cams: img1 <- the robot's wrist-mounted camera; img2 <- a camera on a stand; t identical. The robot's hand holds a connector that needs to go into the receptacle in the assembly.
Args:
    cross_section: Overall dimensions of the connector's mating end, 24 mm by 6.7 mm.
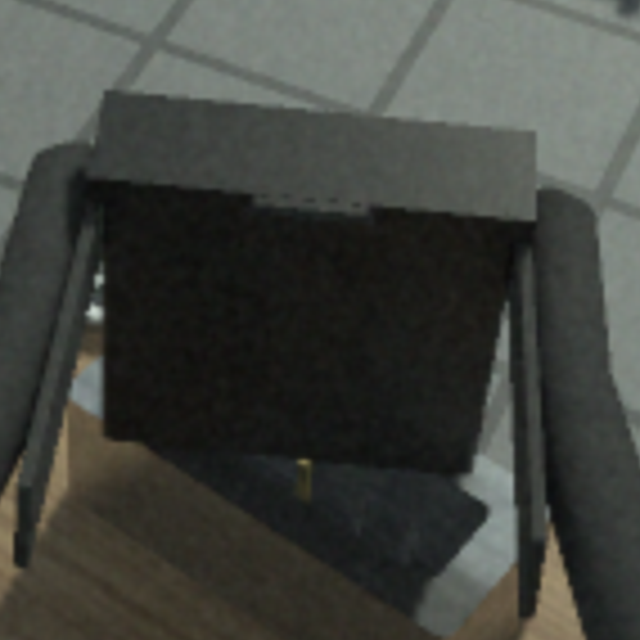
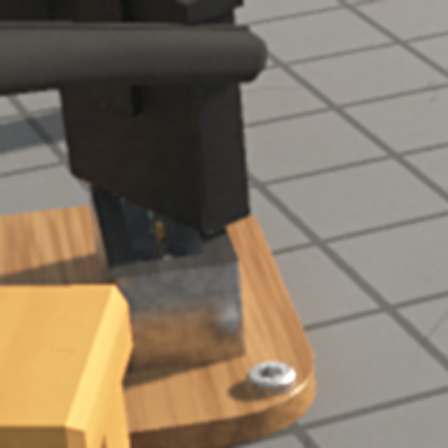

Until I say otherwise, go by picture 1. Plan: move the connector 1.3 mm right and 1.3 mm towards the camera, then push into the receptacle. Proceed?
No. Twist the connector 31.9° clockwise, as seen from its tail end. Then make that move, and push it straight in.
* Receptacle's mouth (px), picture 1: (307, 447)
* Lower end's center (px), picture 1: (290, 420)
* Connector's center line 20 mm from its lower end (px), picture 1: (310, 209)
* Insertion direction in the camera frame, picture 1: [-0.05, 0.70, 0.71]
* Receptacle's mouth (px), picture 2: (157, 211)
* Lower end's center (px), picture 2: (158, 195)
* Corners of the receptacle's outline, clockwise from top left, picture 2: (112, 172), (175, 164), (206, 254), (138, 262)
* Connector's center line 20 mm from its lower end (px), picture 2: (138, 14)
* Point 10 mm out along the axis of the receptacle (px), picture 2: (147, 123)
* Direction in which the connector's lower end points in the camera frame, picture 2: [0.03, 0.82, 0.57]
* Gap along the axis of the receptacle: 1.0 mm
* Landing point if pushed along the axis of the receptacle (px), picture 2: (159, 204)
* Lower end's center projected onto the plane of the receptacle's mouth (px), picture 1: (289, 429)
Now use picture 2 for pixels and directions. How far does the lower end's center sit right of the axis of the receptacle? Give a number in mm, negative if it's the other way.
0.3
